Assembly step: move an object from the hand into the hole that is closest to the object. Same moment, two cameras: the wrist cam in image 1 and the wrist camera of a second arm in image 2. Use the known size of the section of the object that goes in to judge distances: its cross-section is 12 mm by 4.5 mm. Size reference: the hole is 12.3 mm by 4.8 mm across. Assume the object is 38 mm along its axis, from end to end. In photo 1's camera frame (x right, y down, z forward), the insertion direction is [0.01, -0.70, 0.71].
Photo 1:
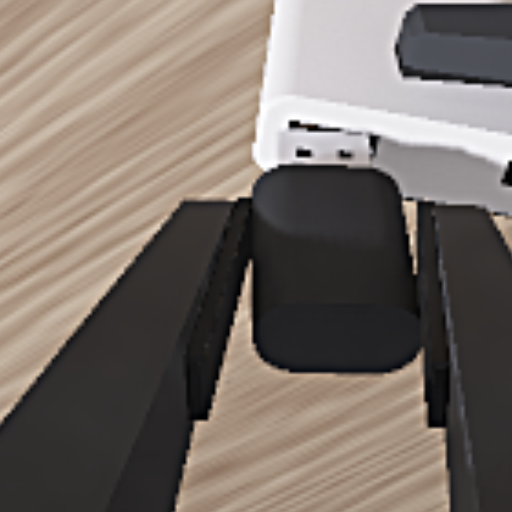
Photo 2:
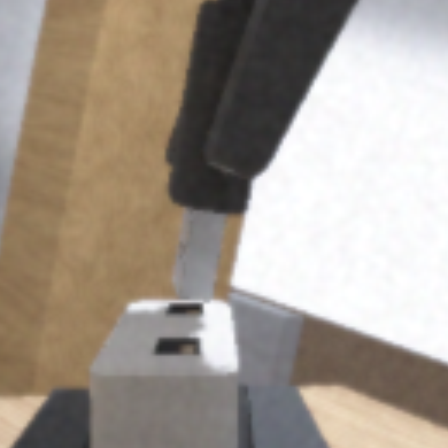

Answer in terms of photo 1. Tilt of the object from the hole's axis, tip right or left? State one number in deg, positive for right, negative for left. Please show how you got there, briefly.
Tip at x=321, y=145
30 mm back along its center line: x=334, y=289
If it were straight, that would be at x=309, y=318
The difference has a component of 23.2 px right
At about 8.9 px/mm, that's 23.2 / 8.9 = 2.6 mm
Its back end leans asin(2.6 / 30) = 5° that way, so its tip points left
So: -5
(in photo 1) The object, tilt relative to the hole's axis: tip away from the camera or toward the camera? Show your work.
Tip at x=321, y=145
30 mm back along its center line: x=334, y=289
If it were straight, that would be at x=309, y=318
The difference has a component of 27.9 px toward the camera
At about 5.82 px/mm, that's 27.9 / 5.82 = 4.8 mm
Its back end leans asin(4.8 / 30) = 9° that way, so its tip points away from the camera
So: Away
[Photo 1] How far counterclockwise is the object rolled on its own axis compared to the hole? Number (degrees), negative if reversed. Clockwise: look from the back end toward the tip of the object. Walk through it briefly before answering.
Across its tip, its midline runs from x=276, y=142 to x=366, y=147
Matched to the hole, that would run from x=276, y=139 to x=365, y=151
So it's rolled about 6° counterclockwise
So: +6
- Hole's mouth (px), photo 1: x=331, y=141
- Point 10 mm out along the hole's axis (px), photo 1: x=328, y=192
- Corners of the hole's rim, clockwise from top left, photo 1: x=289, y=119, x=380, y=135, x=372, y=162, x=283, y=146
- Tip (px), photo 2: x=191, y=292
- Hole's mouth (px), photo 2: x=185, y=309
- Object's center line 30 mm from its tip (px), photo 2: x=228, y=70
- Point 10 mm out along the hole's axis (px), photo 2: x=184, y=234
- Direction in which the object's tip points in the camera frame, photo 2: [-0.17, 0.95, 0.28]
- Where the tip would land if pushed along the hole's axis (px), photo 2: x=191, y=308
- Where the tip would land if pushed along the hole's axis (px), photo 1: x=322, y=134
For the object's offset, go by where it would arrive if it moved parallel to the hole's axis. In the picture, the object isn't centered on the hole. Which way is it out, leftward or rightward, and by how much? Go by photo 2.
Rightward, 0.9 mm
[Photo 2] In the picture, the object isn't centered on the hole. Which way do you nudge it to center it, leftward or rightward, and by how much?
Leftward, 0.9 mm
